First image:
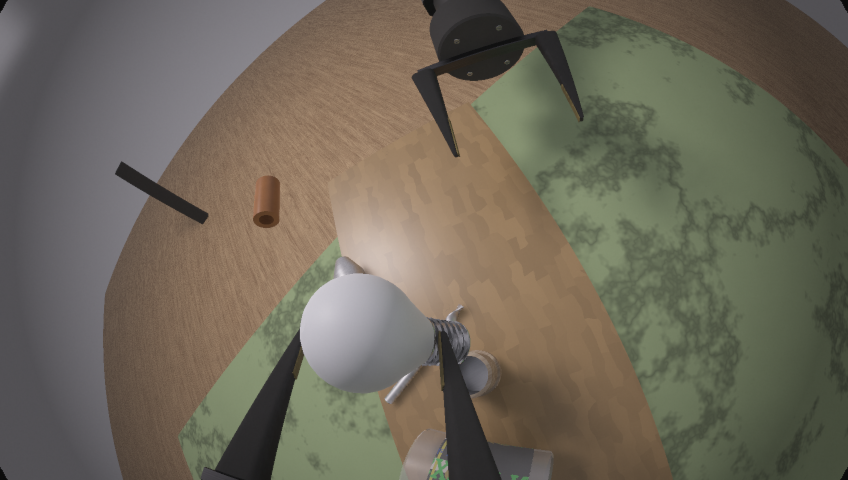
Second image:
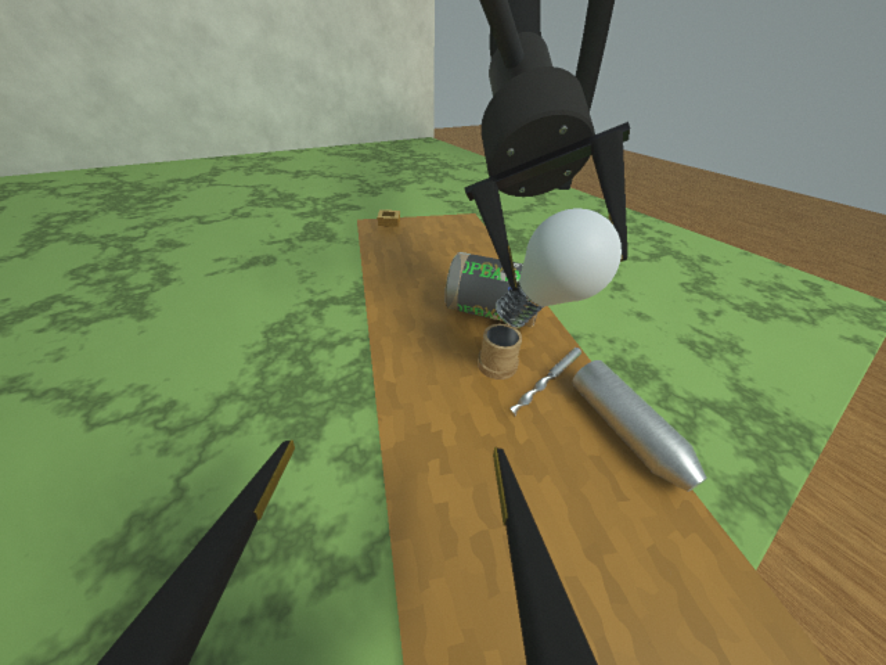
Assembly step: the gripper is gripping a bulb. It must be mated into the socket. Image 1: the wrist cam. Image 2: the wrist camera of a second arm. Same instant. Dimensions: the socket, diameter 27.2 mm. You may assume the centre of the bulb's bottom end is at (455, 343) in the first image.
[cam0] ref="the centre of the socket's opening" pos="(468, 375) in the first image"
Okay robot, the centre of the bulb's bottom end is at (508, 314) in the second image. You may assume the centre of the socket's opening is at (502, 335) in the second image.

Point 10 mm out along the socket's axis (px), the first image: (464, 376)
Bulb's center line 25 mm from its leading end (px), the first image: (419, 340)
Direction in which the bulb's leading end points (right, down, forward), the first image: [0.79, 0.27, 0.54]
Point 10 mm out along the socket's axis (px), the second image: (504, 326)
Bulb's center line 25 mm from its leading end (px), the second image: (532, 292)
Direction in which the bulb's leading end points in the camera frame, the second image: [-0.55, 0.55, 0.62]
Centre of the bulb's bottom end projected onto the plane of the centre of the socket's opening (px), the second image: (501, 351)
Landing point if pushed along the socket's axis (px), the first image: (469, 346)

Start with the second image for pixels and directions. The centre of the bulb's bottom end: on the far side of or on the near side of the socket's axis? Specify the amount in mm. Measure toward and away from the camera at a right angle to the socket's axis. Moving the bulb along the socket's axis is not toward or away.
20.0 mm to the near side

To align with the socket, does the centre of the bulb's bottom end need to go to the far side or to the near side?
Far side

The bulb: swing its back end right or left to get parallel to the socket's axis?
Left
